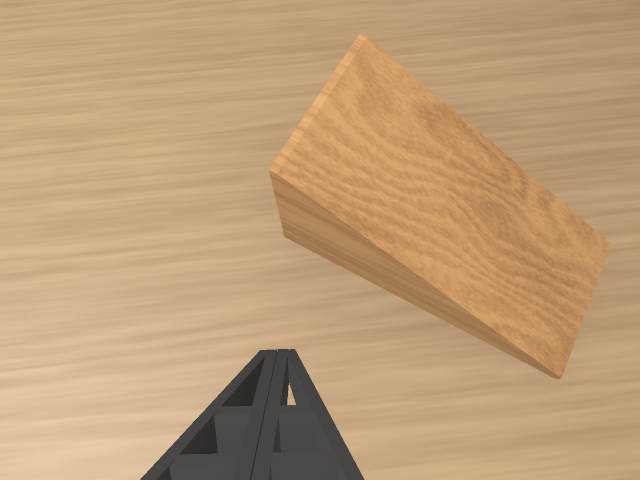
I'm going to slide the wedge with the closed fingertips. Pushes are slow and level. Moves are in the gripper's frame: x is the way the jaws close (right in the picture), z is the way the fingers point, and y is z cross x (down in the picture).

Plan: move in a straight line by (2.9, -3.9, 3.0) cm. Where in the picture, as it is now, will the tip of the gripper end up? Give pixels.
(392, 159)

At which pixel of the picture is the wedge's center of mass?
(414, 204)

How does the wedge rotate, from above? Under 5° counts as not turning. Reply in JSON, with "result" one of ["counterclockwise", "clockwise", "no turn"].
{"result": "clockwise"}
